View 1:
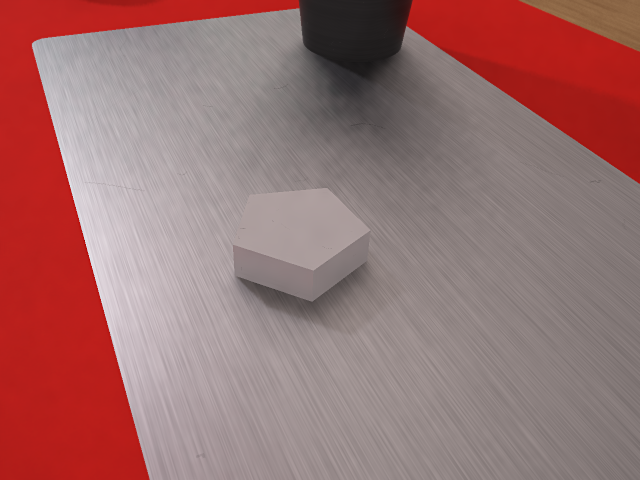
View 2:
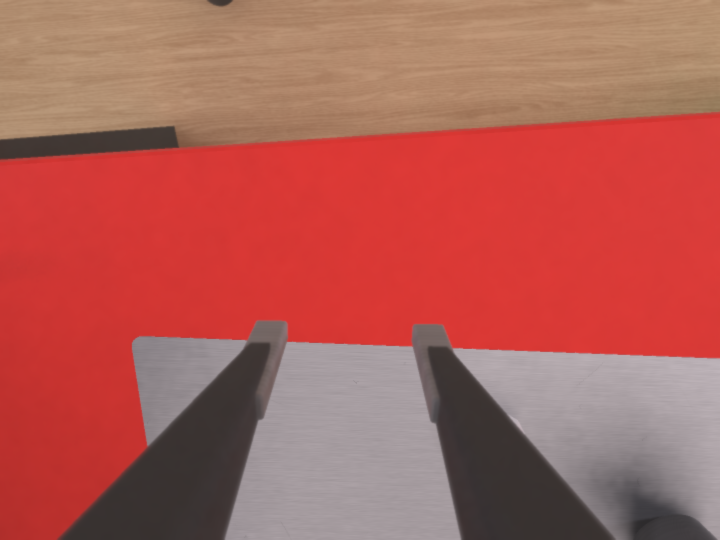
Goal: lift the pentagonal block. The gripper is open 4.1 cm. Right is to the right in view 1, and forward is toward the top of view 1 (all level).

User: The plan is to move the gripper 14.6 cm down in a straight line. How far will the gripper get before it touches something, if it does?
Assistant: About 14.1 cm
